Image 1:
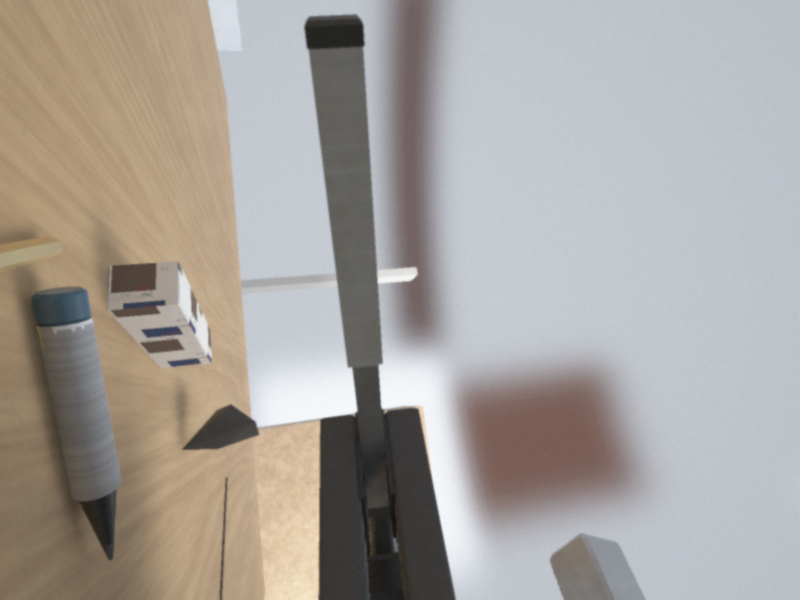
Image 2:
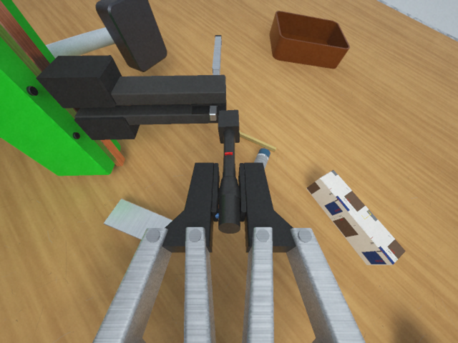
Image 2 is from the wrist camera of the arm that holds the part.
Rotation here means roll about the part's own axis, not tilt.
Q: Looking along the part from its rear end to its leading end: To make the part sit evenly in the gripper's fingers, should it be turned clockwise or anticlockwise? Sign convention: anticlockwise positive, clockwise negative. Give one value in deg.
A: -3.9
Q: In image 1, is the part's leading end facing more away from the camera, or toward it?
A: Toward
